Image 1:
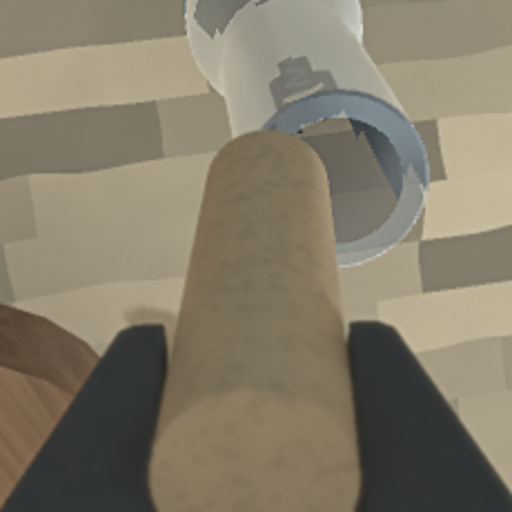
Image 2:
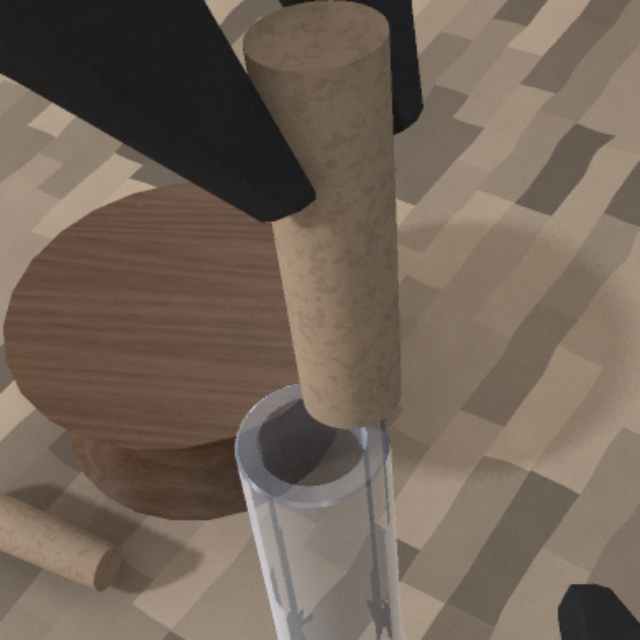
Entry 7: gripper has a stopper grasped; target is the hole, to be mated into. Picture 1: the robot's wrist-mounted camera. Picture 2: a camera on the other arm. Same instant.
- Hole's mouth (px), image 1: [337, 181]
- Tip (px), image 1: [267, 186]
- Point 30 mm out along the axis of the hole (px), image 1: [390, 316]
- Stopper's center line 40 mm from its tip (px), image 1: [256, 448]
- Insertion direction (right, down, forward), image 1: [-0.09, -0.26, 0.96]
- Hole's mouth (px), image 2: [311, 440]
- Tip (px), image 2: [351, 393]
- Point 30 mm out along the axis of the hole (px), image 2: [282, 245]
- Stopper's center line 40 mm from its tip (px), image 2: [318, 68]
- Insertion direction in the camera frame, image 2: [0.12, 0.62, 0.77]
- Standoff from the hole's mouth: 2 mm
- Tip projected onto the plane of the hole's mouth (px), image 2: [353, 404]
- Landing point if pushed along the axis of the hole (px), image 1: [265, 179]
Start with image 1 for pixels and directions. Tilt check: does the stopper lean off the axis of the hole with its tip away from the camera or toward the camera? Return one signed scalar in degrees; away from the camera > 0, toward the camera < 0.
-4
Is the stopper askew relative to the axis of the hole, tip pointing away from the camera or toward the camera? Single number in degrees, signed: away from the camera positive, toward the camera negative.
-4
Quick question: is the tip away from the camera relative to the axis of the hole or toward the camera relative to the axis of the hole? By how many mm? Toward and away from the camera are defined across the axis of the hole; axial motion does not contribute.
Toward, 2 mm
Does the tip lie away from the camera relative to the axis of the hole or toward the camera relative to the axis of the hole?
Toward
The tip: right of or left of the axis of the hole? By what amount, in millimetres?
Left, 6 mm
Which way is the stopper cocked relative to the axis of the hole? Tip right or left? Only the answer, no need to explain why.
Right
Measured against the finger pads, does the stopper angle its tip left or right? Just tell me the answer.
Right
